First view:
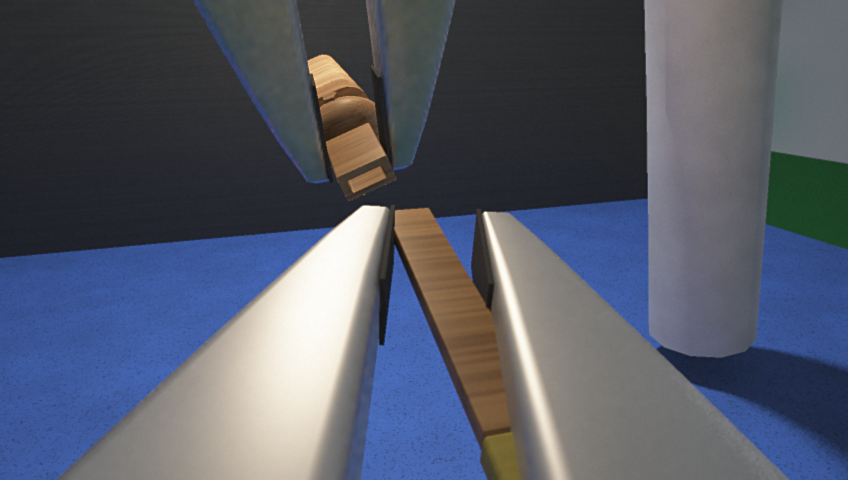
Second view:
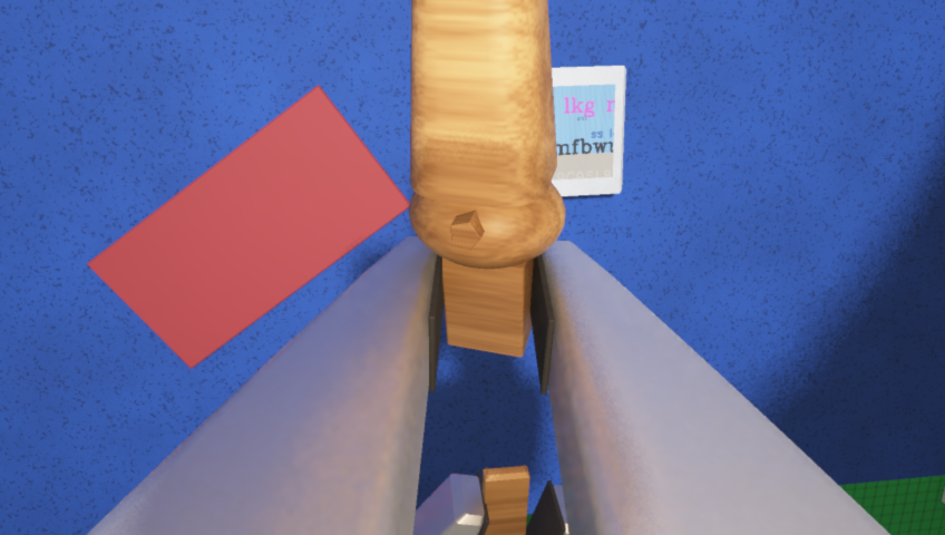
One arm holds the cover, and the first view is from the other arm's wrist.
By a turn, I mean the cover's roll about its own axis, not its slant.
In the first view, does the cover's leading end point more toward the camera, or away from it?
Toward

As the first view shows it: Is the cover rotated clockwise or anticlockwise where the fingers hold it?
Anticlockwise
